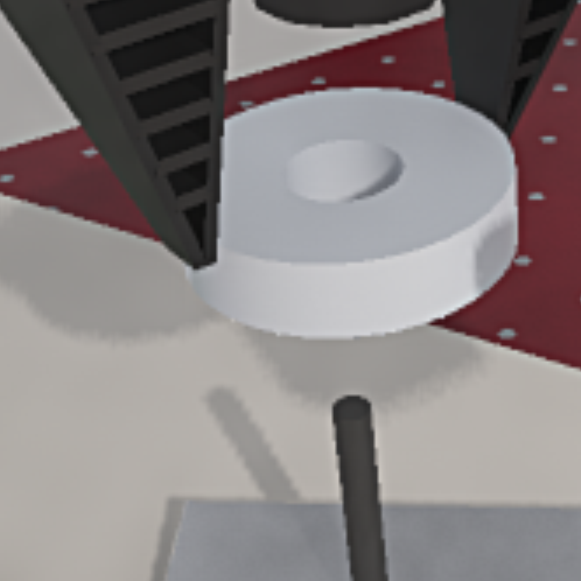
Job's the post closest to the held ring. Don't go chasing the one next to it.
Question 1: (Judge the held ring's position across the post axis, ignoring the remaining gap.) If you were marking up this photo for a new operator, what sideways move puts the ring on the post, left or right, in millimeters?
Left, 2.4 mm

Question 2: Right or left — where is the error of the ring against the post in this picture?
Right

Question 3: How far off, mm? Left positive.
-2.4 mm

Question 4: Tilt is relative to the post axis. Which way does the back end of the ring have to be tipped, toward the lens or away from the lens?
Toward the lens

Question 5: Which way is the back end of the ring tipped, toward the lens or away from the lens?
Away from the lens

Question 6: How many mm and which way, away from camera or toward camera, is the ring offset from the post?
6.1 mm toward the camera.

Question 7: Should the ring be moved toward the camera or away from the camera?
away from the camera

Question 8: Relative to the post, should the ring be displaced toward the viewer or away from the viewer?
Away from the viewer
